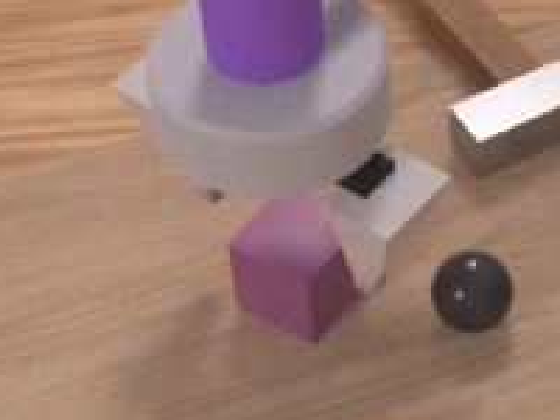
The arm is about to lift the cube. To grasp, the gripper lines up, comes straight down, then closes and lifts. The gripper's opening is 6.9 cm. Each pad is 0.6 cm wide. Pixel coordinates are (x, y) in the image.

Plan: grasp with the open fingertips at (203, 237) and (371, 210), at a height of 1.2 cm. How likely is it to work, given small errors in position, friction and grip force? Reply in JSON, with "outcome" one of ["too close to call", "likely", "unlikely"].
{"outcome": "unlikely"}
